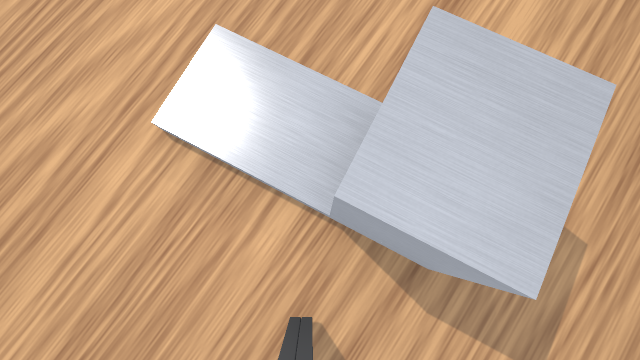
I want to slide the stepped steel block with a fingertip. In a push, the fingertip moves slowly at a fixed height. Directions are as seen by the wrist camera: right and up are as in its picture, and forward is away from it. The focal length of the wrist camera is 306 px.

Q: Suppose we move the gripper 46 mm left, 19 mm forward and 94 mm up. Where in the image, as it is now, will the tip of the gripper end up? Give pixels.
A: [212, 120]

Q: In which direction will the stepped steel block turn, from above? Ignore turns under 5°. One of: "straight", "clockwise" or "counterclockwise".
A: clockwise
